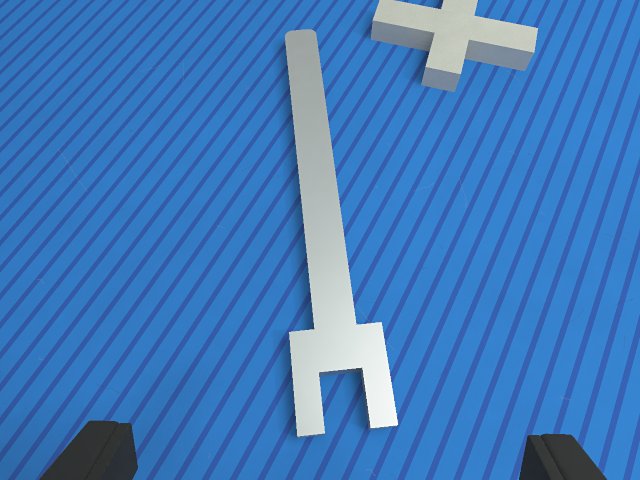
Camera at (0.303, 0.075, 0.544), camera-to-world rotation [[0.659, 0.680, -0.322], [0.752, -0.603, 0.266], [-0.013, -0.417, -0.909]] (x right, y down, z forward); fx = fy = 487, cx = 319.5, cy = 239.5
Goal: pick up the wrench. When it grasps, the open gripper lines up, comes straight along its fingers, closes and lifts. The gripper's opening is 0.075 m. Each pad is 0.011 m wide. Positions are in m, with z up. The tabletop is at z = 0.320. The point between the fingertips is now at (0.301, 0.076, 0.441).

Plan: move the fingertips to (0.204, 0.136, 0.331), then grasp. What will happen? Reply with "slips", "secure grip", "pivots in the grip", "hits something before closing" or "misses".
secure grip

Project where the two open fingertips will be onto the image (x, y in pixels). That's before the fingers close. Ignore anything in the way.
(212, 207) and (363, 210)

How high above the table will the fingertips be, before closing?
0.011 m

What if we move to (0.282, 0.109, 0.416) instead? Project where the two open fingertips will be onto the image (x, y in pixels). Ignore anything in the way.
(231, 306) and (508, 312)

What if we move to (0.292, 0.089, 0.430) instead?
(179, 375) and (509, 383)

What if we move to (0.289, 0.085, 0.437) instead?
(146, 371) and (497, 381)
